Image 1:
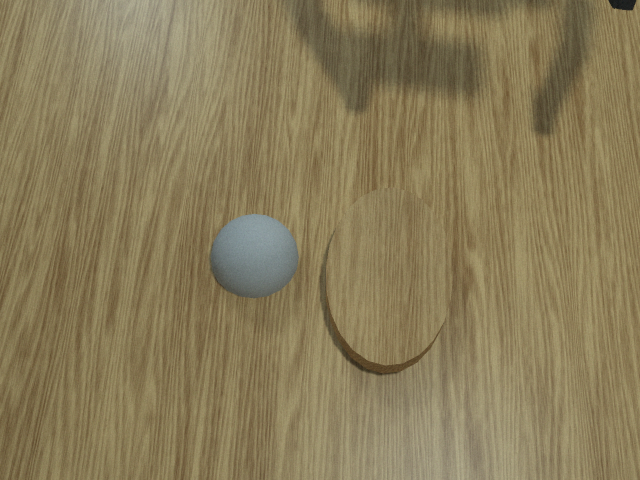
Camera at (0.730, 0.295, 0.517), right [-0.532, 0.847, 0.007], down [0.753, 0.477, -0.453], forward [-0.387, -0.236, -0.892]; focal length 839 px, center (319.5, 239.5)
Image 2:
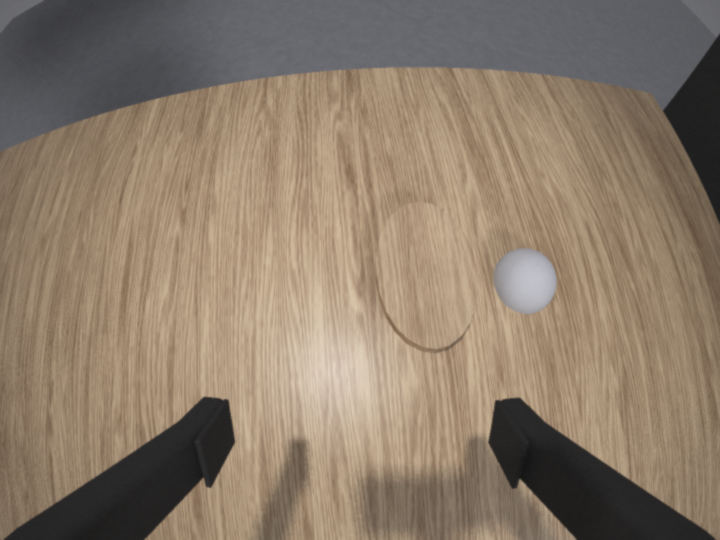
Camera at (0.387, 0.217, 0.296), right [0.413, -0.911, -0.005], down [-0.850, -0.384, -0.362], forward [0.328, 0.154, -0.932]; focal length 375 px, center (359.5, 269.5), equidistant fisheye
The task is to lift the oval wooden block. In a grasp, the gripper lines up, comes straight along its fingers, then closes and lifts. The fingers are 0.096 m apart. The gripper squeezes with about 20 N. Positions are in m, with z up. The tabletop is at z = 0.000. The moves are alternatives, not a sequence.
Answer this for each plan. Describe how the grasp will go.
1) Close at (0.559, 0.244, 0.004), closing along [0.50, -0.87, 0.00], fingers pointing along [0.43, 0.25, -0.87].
A finger hits the table on the way in.
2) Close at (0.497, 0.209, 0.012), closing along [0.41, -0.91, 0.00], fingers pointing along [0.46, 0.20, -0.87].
It's held firmly, and lifts cleanly.
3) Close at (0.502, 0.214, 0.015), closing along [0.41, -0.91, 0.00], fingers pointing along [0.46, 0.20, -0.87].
It's held firmly, and lifts cleanly.
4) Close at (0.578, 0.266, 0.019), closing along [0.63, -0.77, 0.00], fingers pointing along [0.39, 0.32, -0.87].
The fingers miss it, and close on air.
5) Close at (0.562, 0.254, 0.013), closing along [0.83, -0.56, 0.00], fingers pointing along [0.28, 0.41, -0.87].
It slips out as the fingers close.
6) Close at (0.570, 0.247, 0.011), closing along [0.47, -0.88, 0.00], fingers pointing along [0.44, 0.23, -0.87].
A finger catches its edge, and pushes it aside.
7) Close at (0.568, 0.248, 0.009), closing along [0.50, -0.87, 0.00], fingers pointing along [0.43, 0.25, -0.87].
It slips out as the fingers close.
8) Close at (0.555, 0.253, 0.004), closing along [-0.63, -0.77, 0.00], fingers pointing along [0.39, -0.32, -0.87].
A finger hits the oval wooden block on the way in.
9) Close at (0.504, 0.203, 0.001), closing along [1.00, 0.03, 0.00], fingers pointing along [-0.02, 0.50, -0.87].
A finger hits the oval wooden block on the way in.
